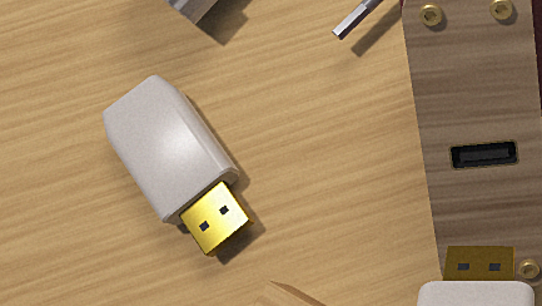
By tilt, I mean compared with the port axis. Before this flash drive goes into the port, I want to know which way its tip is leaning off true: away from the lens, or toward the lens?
Away from the lens

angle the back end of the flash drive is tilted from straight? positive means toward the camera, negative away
+3°

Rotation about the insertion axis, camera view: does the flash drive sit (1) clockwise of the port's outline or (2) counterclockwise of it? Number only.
1

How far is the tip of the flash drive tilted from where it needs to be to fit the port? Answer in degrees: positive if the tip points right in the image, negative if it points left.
+3°

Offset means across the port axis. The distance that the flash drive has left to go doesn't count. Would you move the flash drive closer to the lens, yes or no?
Yes

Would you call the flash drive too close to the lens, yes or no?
No

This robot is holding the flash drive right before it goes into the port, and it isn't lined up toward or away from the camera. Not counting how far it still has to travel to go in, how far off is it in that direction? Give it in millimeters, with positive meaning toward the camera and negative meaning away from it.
-5.7 mm
